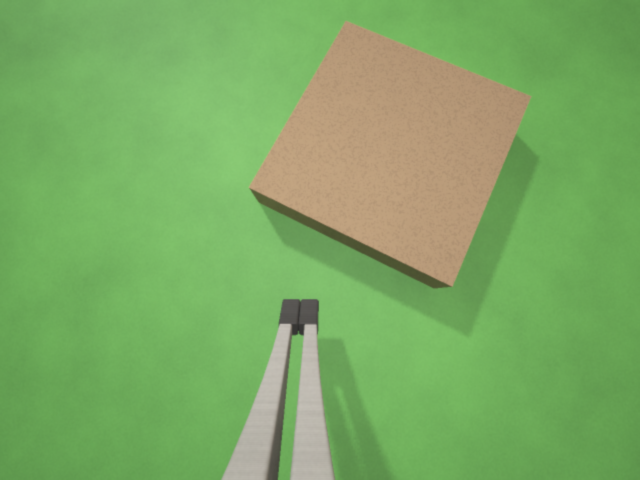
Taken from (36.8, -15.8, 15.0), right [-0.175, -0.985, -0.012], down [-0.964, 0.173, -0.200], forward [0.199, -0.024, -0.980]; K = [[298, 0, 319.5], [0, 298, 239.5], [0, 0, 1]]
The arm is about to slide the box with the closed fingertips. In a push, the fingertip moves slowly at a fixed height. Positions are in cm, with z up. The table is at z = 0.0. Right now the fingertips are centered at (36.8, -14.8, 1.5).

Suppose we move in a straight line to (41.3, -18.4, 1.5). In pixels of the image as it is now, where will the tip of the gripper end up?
(361, 196)

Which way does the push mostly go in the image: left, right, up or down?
up

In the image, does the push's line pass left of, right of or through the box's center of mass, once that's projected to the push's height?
Through it

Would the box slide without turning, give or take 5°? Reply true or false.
true

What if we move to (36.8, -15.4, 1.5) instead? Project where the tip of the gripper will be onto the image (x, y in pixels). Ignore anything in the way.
(314, 302)

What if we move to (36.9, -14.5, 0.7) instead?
(295, 304)

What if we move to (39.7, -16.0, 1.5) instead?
(316, 237)

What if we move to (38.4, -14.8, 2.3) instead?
(293, 269)

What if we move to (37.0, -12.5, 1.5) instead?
(249, 311)
